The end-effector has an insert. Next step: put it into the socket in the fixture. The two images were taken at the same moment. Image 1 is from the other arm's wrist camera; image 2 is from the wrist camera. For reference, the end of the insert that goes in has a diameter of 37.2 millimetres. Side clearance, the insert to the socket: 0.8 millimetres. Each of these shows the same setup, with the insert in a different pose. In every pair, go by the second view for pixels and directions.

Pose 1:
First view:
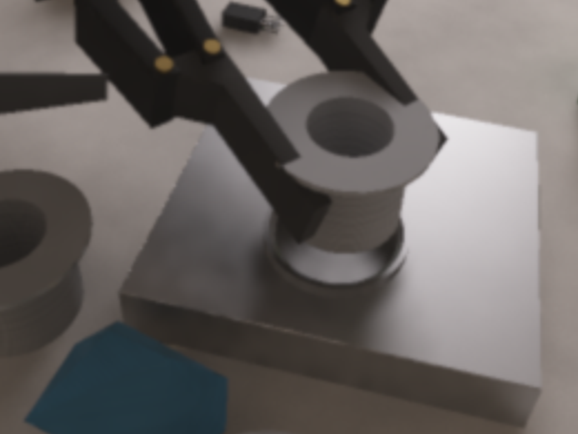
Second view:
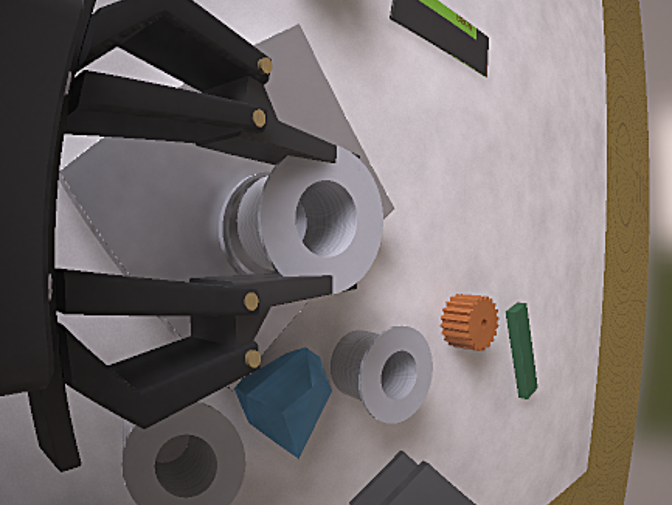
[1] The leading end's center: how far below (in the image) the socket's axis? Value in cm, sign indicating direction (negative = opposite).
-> -0.2

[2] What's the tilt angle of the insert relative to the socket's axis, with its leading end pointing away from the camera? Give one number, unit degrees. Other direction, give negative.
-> 0

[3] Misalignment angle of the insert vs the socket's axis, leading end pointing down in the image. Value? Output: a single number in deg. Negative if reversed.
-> 0

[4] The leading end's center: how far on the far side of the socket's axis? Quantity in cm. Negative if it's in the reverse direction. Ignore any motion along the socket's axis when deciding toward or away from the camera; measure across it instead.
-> -0.1

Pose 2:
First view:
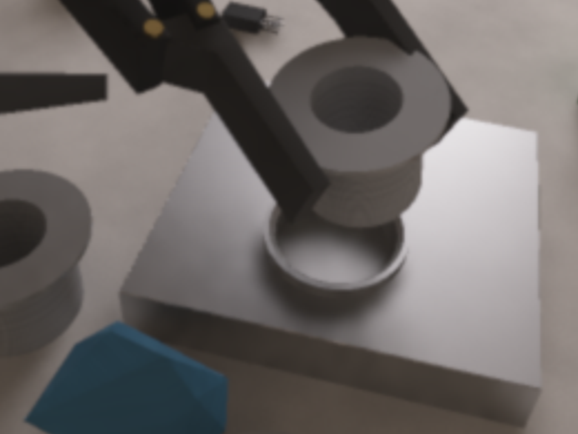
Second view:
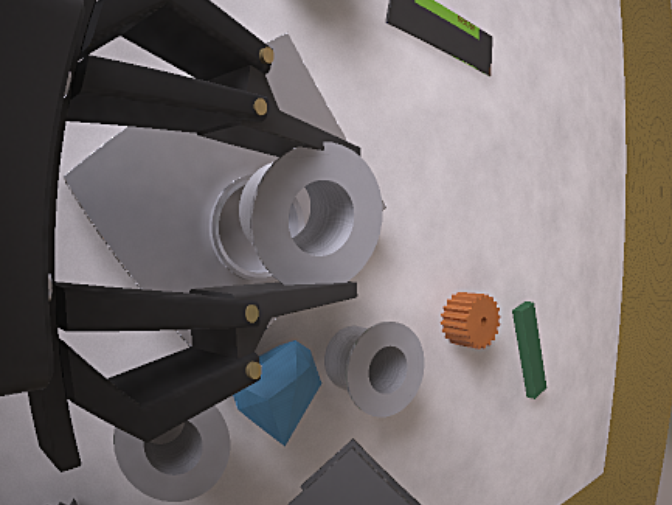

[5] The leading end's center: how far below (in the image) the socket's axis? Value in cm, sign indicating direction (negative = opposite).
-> -0.6

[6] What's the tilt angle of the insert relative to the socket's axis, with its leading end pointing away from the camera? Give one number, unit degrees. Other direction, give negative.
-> 2

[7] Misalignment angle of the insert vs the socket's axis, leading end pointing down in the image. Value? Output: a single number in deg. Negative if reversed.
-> -9

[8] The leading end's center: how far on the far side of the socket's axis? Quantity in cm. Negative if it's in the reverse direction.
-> 0.2
